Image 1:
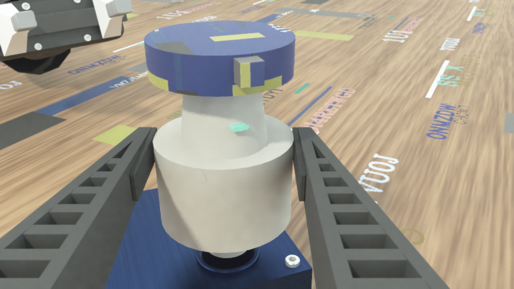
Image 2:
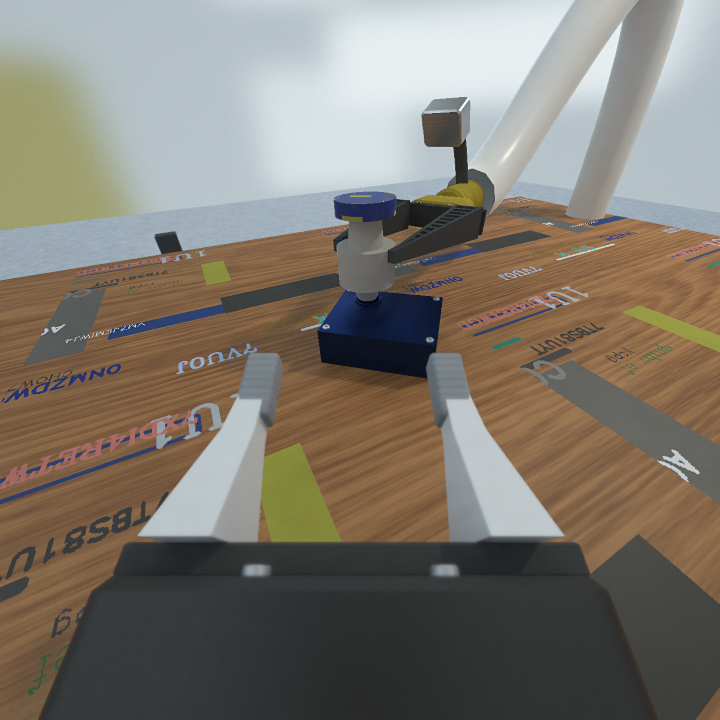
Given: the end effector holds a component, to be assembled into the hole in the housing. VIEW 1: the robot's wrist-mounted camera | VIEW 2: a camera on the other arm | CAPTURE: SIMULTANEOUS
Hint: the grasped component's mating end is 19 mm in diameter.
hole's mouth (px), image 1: (227, 250)
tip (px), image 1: (227, 243)
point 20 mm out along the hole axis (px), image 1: (225, 205)
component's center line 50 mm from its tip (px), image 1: (223, 122)
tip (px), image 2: (367, 296)
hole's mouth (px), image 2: (368, 298)
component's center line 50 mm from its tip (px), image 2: (365, 238)
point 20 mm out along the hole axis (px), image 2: (368, 276)
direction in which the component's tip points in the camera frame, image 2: [0.04, 0.79, 0.61]
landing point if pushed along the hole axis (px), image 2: (367, 298)
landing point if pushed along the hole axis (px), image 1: (227, 247)
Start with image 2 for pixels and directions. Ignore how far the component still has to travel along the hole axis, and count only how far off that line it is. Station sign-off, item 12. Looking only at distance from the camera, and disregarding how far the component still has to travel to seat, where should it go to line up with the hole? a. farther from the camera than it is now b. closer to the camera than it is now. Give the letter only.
a
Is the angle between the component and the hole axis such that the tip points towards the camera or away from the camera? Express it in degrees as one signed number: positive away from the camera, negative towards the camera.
0
